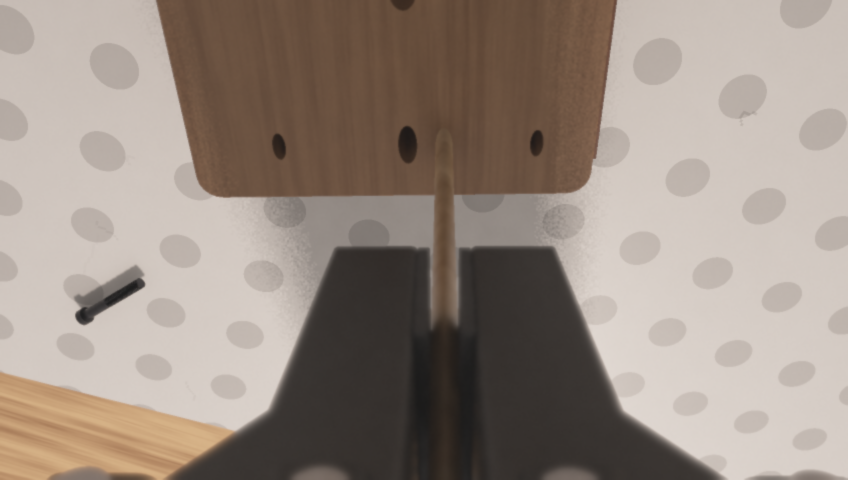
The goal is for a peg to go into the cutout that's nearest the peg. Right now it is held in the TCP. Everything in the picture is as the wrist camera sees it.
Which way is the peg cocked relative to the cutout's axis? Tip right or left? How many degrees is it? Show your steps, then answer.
Tip at (444,146)
50 mm back along its center line: (444,319)
If it were straight, that would be at (451,330)
The difference has a component of 7.1 px left
At about 8.45 px/mm, that's 7.1 / 8.45 = 0.8 mm
Its rear end leans asin(0.8 / 50) = 1° that way, so its tip points right
Answer: right, 1 degree

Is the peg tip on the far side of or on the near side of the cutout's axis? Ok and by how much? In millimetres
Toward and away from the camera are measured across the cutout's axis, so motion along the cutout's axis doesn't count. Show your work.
Tip at (444,146), cutout at (407,145)
Gap along the axis ≈ 0.3 mm
Pushed straight in, it lands at (443,145)
Its miss has a component of 0.4 px to the far side
Scale that way ≈ 5.06 px/mm
Offset = 0.4 / 5.06 = 0.1 mm
Answer: far side, 0.1 mm

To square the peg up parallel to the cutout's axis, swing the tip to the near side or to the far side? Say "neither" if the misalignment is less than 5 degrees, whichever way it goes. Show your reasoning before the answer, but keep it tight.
If it were straight, the peg would be seen about 26° from end-on
It's seen about 24° from end-on
Its rear end leans 26 - 24 = 2° to the near side, so its tip points to the far side
Answer: neither

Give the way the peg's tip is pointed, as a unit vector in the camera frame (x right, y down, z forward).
[0.02, -0.53, 0.85]
